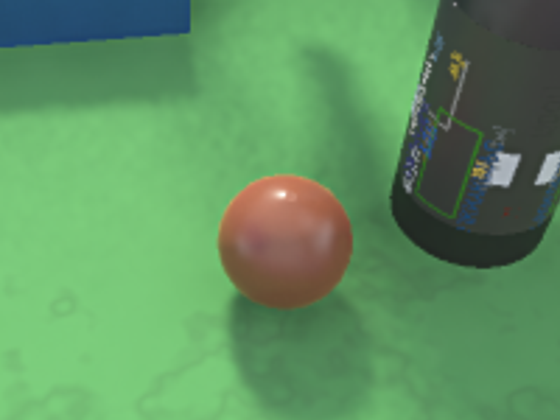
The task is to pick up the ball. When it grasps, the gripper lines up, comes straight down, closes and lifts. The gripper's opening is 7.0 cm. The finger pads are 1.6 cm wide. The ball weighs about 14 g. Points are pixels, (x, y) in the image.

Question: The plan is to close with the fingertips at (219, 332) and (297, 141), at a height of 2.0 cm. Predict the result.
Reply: It's held firmly, and lifts cleanly.
